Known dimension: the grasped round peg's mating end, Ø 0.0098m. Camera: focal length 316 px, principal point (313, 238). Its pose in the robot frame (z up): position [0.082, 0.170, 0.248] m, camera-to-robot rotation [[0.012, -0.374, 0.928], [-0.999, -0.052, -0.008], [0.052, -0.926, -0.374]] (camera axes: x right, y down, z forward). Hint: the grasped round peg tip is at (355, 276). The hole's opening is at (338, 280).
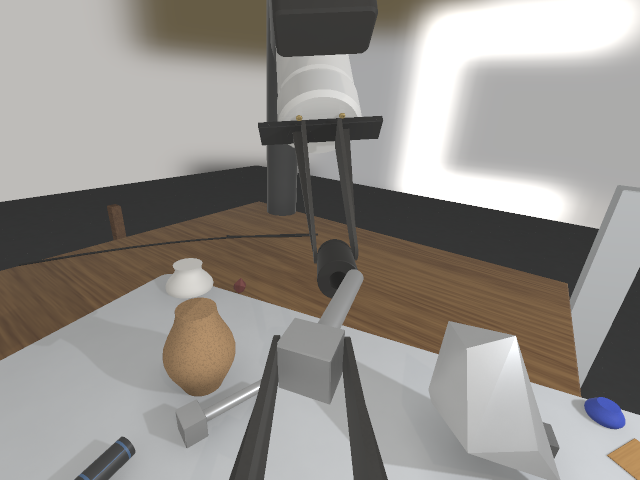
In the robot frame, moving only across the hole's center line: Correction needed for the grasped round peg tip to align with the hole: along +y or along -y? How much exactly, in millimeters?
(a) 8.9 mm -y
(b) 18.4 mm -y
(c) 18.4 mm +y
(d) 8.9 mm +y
d
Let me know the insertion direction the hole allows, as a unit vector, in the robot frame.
[1.00, 0.00, -0.10]
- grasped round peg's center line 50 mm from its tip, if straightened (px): (369, 324)
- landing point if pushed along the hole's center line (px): (354, 274)
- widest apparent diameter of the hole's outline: 19 px
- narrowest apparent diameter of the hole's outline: 18 px
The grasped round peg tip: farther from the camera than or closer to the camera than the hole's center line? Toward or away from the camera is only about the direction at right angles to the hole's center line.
closer
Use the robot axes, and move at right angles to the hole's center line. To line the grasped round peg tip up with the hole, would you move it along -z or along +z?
-z
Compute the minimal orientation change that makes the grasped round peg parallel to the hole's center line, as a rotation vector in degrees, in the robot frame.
[2, 8, 21]
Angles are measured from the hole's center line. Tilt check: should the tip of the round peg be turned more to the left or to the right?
left
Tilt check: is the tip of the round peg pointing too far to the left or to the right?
right
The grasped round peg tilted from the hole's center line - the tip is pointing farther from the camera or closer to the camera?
closer
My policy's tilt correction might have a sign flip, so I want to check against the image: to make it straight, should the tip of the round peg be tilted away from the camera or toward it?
The tip should be tilted away from the camera.
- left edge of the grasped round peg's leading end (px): (348, 276)
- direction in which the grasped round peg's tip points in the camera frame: [0.36, -0.37, 0.85]
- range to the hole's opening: 18.5 cm
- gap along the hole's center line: 3.4 mm
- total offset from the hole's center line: 10.0 mm
